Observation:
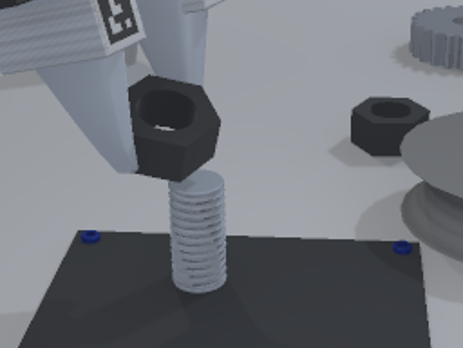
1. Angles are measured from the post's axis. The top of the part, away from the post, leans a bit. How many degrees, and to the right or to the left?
9° to the right
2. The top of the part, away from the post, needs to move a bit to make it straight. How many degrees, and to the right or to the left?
9° to the left
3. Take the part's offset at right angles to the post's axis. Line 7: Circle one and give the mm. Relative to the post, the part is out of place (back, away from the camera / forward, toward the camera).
Back, away from the camera, 4.7 mm
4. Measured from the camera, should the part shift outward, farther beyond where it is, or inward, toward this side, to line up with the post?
Inward
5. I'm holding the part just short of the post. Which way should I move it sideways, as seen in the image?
Right.
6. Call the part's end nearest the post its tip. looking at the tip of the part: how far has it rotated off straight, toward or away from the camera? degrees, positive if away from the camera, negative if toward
+19°
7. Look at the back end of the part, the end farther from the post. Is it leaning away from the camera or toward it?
Toward it
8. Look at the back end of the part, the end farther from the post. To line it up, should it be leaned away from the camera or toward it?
Away
